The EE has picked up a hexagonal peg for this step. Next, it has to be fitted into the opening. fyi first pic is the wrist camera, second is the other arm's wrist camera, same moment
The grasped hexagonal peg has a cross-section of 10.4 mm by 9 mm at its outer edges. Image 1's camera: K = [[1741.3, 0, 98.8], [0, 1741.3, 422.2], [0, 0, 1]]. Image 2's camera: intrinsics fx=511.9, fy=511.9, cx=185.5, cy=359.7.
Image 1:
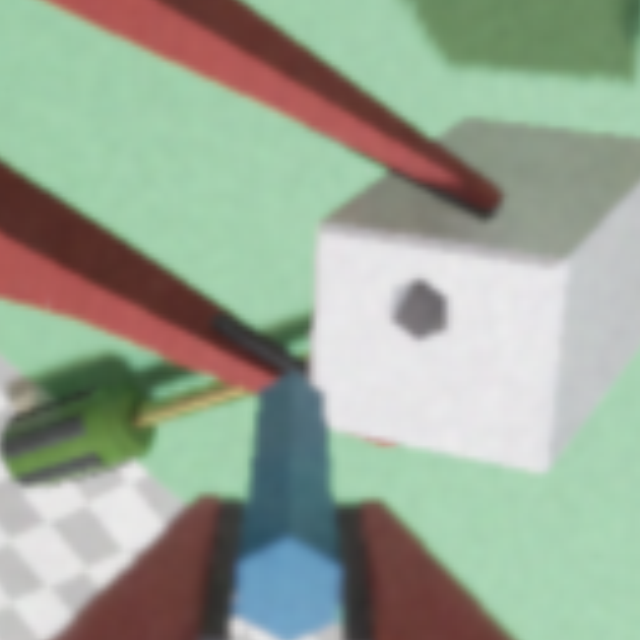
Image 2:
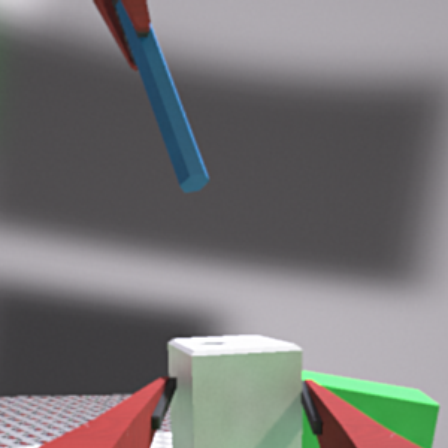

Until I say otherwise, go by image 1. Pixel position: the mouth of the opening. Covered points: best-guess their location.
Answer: (419, 309)

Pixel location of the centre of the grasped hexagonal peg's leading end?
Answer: (291, 410)

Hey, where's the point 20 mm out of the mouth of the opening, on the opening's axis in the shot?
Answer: (371, 353)

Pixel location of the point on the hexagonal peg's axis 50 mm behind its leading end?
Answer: (289, 517)

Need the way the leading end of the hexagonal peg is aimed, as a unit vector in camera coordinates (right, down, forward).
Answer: [0.11, -0.23, 0.97]

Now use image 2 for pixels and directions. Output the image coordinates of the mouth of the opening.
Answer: (212, 343)

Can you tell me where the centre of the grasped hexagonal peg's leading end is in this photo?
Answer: (194, 183)

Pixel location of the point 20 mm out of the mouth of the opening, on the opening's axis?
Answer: (211, 283)

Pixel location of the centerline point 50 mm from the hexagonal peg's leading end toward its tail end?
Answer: (149, 60)

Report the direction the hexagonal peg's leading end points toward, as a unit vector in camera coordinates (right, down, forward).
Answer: [0.31, 0.93, -0.22]

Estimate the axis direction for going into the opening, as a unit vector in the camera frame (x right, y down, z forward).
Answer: [0.03, 0.99, 0.14]

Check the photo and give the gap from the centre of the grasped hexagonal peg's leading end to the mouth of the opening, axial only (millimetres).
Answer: 52.1 mm

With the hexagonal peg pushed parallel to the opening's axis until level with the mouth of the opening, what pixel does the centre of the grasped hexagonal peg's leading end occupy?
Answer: (198, 343)

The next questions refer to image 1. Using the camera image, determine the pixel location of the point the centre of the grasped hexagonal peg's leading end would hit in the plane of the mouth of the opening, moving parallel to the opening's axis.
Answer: (430, 284)

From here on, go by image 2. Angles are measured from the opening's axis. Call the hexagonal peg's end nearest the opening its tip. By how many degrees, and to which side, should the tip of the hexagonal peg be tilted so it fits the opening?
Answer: 17.1° to the left

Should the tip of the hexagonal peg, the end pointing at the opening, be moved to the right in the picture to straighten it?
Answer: No

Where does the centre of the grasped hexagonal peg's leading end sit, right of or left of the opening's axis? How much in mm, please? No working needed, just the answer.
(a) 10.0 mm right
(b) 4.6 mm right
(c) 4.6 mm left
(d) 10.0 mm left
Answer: c

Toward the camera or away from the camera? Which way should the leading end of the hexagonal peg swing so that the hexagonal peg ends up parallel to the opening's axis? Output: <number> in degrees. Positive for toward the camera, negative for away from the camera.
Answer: -20.3

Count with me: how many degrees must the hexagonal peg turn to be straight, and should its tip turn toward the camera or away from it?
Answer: 20.3 degrees, away from the camera.

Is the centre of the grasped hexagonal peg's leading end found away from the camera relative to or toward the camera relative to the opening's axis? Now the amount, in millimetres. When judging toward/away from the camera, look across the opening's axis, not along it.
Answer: away, 0.5 mm
